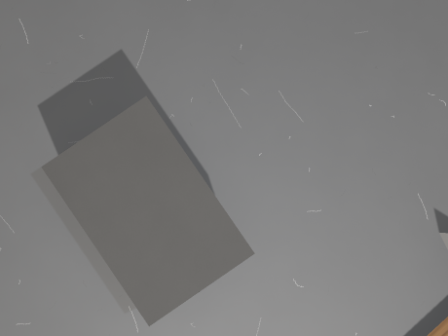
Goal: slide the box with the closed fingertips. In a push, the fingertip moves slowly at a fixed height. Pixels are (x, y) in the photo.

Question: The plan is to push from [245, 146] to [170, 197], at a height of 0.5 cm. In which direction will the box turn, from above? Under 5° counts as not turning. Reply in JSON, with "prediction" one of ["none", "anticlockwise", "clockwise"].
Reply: {"prediction": "none"}
